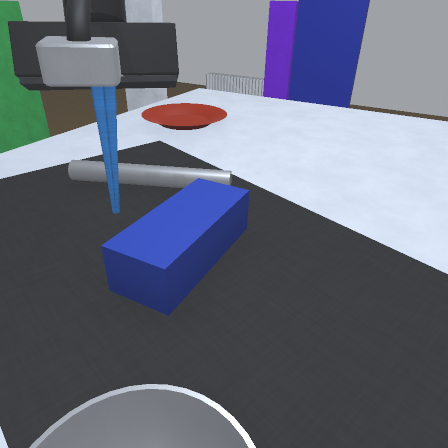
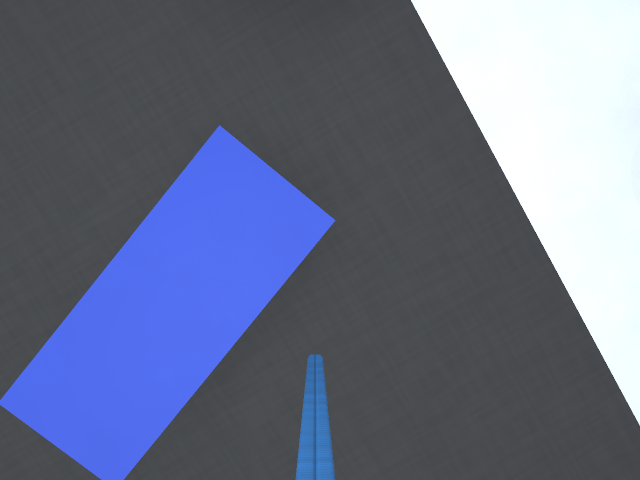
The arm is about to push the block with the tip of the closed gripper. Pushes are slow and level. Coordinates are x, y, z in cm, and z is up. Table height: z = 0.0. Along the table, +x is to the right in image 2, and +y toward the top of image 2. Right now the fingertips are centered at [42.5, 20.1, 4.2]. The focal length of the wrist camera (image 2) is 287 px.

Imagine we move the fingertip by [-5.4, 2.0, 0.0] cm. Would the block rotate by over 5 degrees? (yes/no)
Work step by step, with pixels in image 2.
The push goes from [315, 357] to [193, 314].
In image 2, it goes mostly left.
The center of mass is at [190, 298]. Projected to the push's height, it's at [172, 308].
The push's line passes through the center of mass.
Pushing left, through the center of mass, slides it with almost no turn.
Answer: no

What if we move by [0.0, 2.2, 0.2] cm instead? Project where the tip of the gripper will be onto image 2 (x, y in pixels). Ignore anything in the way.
[315, 309]

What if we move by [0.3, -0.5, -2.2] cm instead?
[321, 348]
